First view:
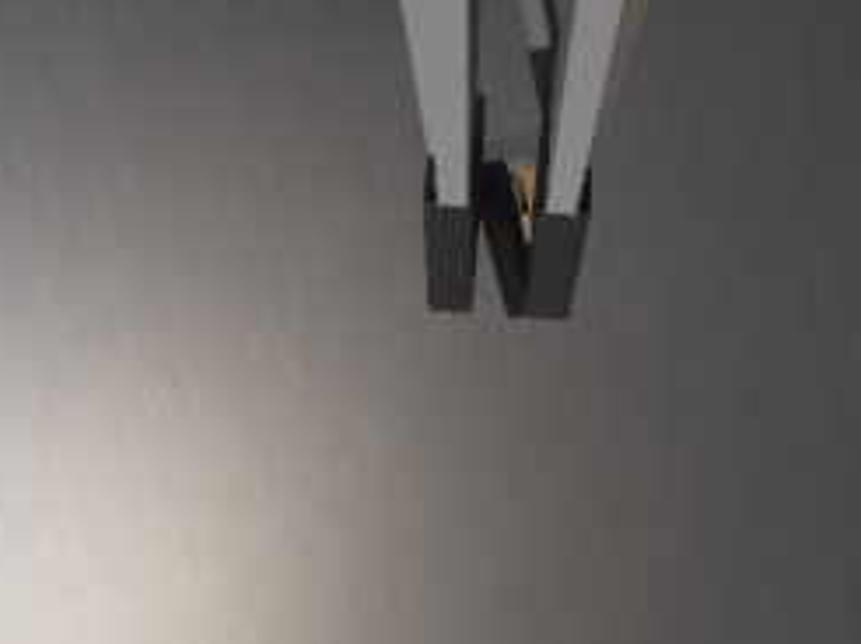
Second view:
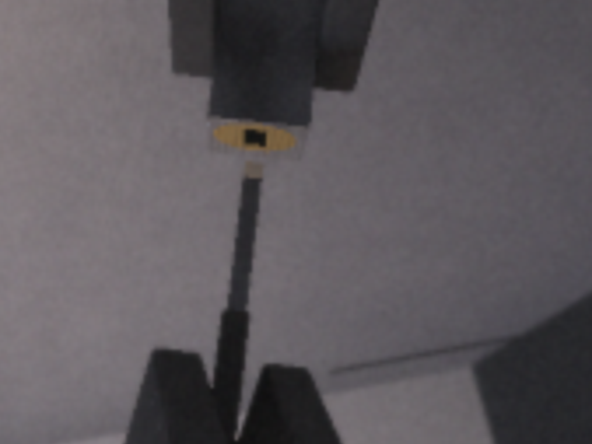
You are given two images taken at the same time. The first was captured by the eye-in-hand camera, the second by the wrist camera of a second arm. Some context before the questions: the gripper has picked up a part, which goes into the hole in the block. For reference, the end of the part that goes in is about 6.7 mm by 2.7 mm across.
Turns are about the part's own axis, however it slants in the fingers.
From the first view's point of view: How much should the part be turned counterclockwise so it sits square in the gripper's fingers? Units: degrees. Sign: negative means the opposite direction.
-18
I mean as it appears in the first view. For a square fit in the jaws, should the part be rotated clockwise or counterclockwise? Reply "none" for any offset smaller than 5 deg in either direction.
clockwise
